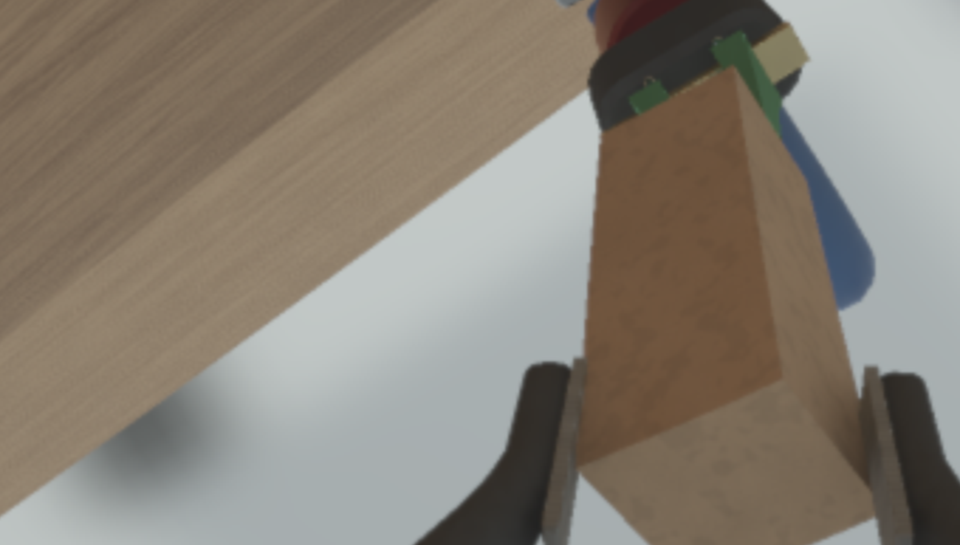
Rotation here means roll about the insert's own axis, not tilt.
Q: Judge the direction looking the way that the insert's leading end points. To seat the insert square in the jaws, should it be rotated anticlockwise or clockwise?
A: clockwise
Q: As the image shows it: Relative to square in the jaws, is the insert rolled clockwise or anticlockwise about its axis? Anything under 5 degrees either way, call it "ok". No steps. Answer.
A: anticlockwise
